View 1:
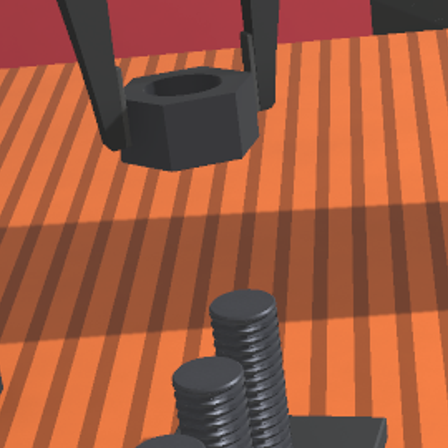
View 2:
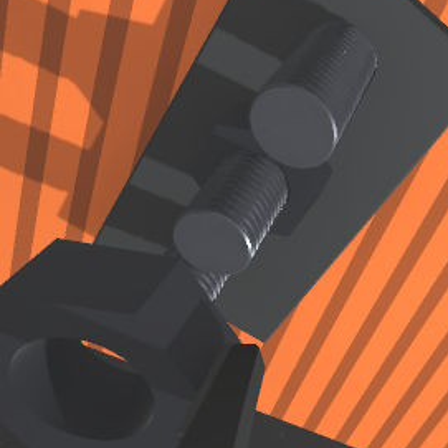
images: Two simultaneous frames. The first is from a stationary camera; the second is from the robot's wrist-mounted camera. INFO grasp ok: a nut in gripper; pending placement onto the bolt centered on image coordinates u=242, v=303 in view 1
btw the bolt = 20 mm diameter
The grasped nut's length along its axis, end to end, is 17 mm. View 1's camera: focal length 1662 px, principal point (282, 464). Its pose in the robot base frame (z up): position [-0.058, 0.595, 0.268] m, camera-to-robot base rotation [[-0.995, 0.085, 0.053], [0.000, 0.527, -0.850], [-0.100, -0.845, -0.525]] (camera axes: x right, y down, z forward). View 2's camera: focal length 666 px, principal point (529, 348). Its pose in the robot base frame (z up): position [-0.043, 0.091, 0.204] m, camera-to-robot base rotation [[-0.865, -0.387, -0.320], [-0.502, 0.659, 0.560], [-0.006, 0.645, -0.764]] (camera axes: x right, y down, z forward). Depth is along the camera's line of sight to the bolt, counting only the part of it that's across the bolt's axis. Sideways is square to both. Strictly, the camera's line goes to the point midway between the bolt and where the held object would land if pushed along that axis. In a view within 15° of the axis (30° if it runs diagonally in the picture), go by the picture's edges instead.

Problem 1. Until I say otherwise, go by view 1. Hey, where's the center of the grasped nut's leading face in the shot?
(191, 150)
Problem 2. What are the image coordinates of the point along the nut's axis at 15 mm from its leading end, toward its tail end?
(183, 92)
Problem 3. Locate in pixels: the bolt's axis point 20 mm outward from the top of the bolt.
(234, 238)
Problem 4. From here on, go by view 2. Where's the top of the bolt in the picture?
(292, 128)
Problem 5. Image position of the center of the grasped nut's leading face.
(133, 328)
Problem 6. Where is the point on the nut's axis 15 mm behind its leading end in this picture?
(90, 383)
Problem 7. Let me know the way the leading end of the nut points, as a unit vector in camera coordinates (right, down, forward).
[-0.03, -0.59, 0.81]
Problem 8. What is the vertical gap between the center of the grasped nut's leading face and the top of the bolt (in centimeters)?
5.4 cm
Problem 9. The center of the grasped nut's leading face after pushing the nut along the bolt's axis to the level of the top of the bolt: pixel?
(239, 184)
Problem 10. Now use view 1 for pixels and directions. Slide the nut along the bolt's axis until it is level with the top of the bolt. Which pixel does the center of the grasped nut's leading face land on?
(216, 337)
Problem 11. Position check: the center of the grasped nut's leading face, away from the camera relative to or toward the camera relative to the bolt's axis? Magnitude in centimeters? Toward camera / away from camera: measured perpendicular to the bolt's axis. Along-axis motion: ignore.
toward, 1.9 cm
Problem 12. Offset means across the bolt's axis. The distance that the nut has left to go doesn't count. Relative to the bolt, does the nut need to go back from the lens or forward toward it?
Back from the lens, 19 mm.
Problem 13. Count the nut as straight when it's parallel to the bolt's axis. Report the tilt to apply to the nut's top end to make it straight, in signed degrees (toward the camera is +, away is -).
+5°
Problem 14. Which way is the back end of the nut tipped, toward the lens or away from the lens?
Away from the lens
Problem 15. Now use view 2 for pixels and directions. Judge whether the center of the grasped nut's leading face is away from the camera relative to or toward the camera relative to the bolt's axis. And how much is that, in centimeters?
away, 2.1 cm
